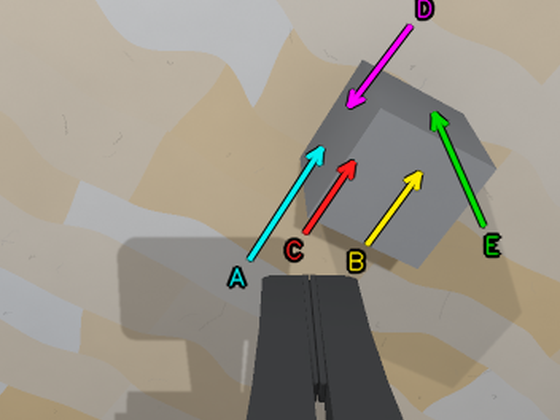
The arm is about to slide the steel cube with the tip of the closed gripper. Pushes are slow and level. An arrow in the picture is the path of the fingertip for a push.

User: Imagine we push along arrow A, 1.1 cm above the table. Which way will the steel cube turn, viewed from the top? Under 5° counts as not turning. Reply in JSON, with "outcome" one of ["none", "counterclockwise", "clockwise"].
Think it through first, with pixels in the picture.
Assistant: The push goes from [250, 258] to [320, 149].
In the picture, it goes mostly up.
The center of mass is at [389, 162]. Projected to the push's height, it's at [384, 147].
The push's line passes left of the center of mass.
Pushing up, left of the center of mass, turns it clockwise.
Answer: {"outcome": "clockwise"}
